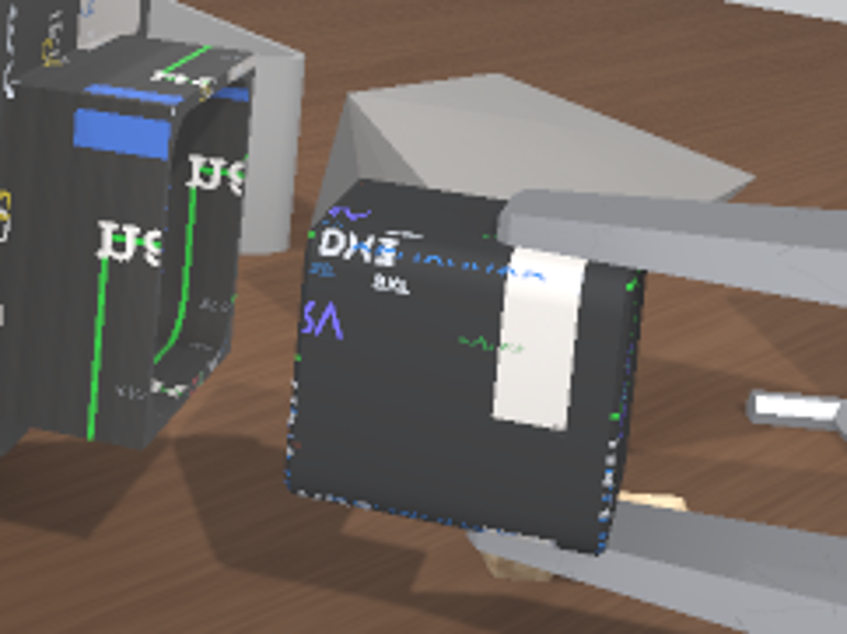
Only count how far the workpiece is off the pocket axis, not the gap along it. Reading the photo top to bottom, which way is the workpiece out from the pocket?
Toward the bottom
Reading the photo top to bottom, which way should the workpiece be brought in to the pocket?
Toward the top
